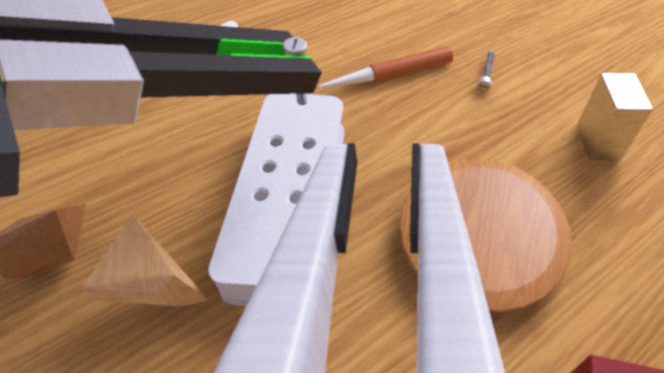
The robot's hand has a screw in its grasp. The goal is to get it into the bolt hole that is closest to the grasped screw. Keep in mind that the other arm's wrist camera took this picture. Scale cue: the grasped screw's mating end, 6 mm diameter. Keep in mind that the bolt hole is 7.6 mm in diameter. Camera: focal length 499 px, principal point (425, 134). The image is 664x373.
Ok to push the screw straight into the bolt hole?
Yes. It's lined up and straight, so push it straight in.
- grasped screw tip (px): (302, 102)
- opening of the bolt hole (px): (308, 143)
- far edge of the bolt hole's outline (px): (307, 138)
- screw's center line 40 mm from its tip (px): (294, 44)
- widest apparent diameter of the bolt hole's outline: 13 px
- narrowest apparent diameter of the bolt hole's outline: 9 px
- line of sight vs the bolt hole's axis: 40 degrees
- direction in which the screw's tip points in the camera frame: [-0.09, 0.65, 0.75]
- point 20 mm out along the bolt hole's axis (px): (305, 121)
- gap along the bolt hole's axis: 35.9 mm
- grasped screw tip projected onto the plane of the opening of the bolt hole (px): (308, 143)
